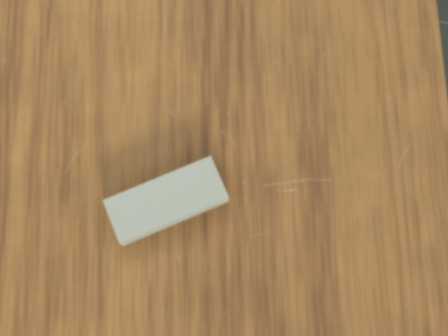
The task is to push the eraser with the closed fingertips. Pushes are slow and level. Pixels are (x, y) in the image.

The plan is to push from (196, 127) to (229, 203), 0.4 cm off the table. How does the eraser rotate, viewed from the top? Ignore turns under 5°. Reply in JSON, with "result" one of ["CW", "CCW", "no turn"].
{"result": "CW"}
